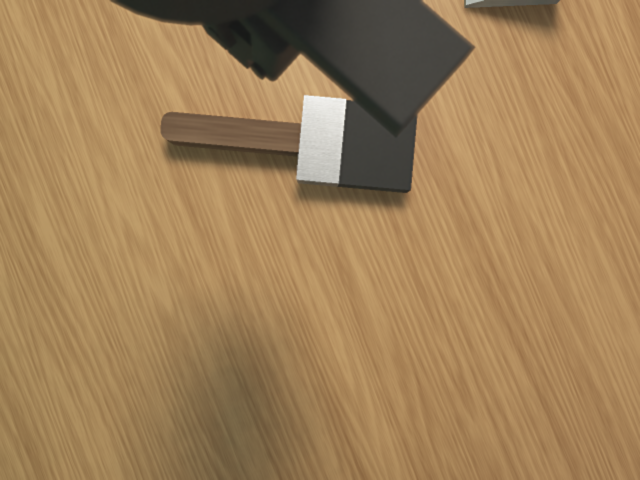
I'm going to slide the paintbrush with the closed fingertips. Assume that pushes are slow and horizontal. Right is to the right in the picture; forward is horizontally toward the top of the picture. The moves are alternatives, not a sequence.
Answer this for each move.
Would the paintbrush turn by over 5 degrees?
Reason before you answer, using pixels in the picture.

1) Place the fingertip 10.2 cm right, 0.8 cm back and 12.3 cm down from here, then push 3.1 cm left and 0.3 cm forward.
Center of mass: [313, 141]
Path: [444, 152] to [394, 147]
Looking along the push, its line passes 0.1 cm right of the center of mass.
That leaves almost no lever to turn it.
Answer: No.

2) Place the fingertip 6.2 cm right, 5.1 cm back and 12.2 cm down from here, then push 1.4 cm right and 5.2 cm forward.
Center of mass: [313, 141]
Path: [381, 219] to [402, 138]
Looking along the push, its line passes 5.4 cm right of the center of mass.
Pushing on the right turns it counterclockwise.
Answer: Yes.

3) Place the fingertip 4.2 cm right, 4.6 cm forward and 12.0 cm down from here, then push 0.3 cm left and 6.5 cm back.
Center of mass: [313, 141]
Path: [350, 66] to [346, 169]
Looking along the push, its line passes 2.1 cm left of the center of mass.
Pushing on the left turns it clockwise.
Answer: Yes.

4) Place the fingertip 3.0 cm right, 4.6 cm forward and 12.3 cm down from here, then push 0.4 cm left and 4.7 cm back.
Center of mass: [313, 141]
Path: [331, 68] to [325, 140]
Looking along the push, its line passes 0.8 cm left of the center of mass.
Pushing on the left turns it clockwise.
Answer: Yes.

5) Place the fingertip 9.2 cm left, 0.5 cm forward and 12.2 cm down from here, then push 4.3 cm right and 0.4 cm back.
Center of mass: [313, 141]
Path: [138, 131] to [205, 137]
Looking along the push, its line passes 0.4 cm right of the center of mass.
That leaves almost no lever to turn it.
Answer: No.

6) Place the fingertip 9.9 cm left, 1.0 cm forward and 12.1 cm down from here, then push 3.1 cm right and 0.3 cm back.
Center of mass: [313, 141]
Path: [127, 124] to [176, 128]
The line of the push goes through the center of mass.
That leaves almost no lever to turn it.
Answer: No.
